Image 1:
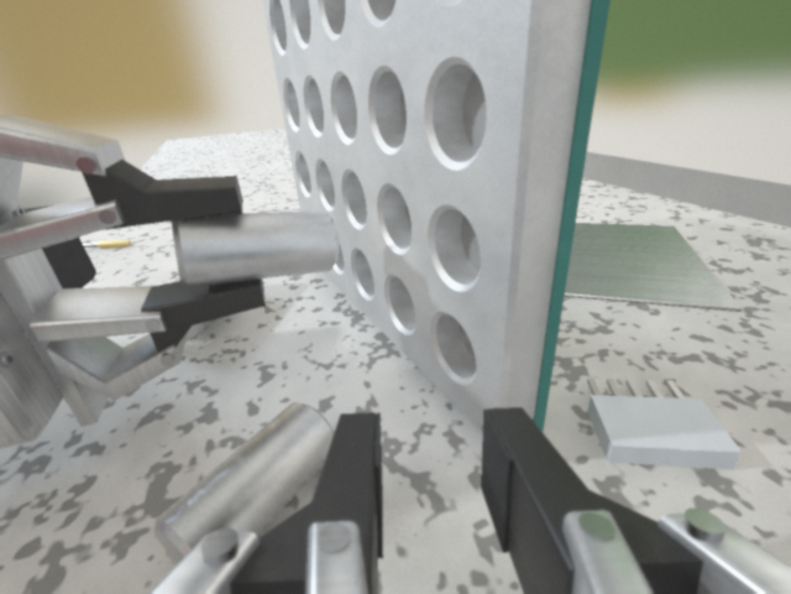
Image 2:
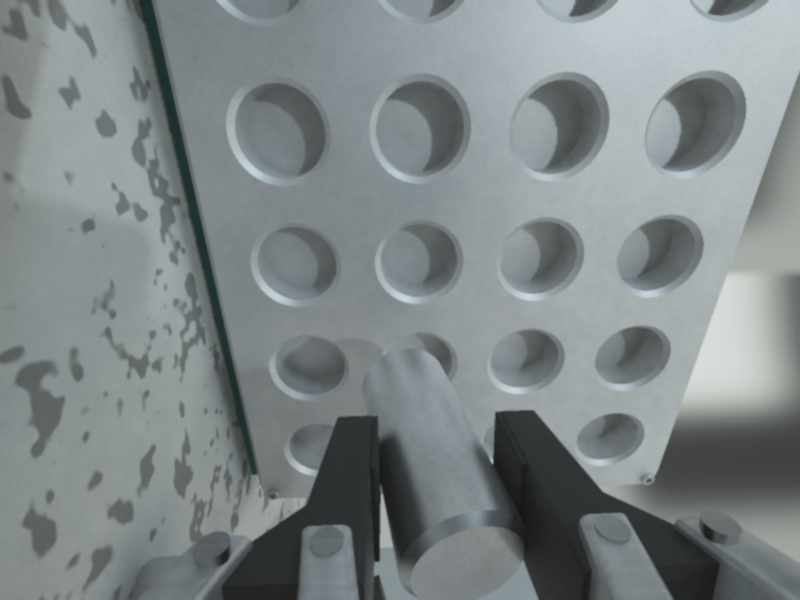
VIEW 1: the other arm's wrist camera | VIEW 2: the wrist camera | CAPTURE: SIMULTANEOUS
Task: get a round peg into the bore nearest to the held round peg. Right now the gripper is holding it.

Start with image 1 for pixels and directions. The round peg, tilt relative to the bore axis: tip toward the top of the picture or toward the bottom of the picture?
Down
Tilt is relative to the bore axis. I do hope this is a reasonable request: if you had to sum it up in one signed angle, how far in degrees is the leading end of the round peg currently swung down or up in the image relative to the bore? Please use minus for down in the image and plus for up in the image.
-8.9°
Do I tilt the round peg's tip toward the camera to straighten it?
Yes.
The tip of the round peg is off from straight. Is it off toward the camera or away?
away
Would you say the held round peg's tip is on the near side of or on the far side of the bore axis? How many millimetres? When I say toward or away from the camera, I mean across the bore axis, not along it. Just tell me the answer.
Far side, 13.2 mm
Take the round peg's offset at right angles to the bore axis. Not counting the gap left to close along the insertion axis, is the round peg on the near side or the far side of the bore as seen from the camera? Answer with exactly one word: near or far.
far
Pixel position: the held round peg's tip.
[329, 241]
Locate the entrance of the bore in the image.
[393, 219]
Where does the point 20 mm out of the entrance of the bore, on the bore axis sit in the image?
[347, 230]
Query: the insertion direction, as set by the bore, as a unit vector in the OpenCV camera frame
[0.87, -0.28, 0.40]
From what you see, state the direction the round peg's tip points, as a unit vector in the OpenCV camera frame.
[0.87, -0.13, 0.48]
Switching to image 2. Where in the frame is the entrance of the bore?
[418, 366]
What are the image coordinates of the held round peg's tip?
[402, 380]
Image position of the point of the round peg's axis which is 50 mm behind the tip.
[457, 537]
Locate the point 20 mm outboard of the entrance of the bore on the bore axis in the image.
[423, 401]
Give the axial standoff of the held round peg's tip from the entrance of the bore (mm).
24.4 mm
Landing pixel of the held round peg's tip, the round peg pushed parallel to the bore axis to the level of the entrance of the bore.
[399, 339]
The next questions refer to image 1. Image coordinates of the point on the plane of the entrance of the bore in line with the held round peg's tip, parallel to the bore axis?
[381, 228]
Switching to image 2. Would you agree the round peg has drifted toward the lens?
Yes
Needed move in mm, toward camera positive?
-12.2 mm
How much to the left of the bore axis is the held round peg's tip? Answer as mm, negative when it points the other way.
5.7
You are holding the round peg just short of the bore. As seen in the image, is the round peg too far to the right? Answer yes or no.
No
